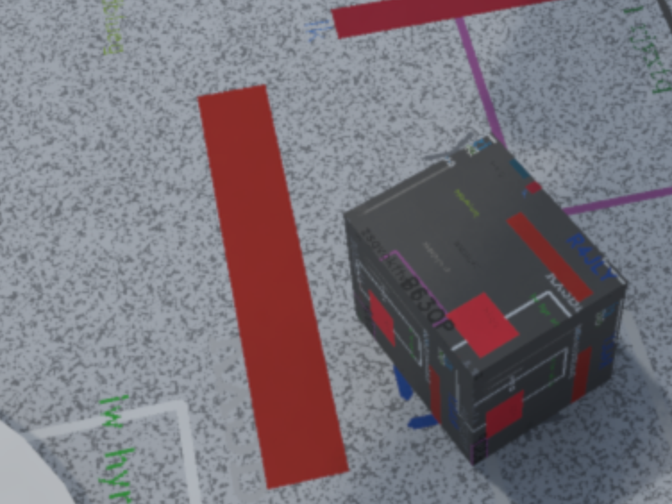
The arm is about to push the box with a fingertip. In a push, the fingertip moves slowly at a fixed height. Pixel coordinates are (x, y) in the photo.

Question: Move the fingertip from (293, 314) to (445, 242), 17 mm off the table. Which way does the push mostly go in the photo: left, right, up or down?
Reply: right

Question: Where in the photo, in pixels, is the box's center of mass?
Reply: (482, 299)

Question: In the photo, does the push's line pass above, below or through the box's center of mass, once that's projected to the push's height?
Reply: Above it

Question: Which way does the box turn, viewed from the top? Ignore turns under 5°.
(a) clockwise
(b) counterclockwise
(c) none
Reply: a
